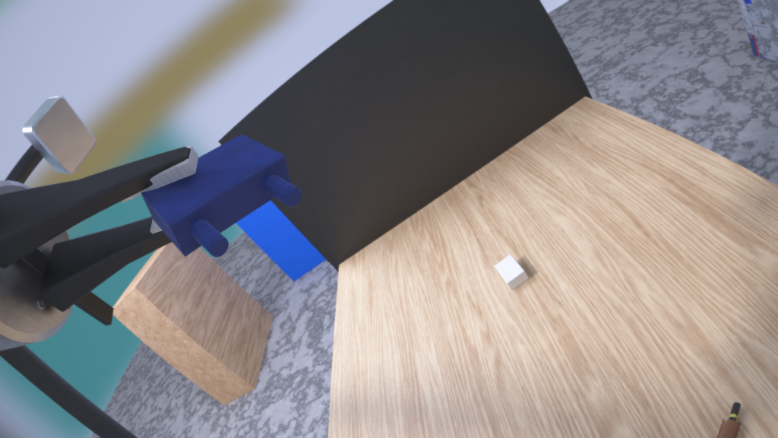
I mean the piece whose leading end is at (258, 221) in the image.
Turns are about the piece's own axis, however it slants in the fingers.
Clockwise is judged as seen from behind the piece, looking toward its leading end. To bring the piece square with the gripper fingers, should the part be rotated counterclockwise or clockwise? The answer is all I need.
Clockwise
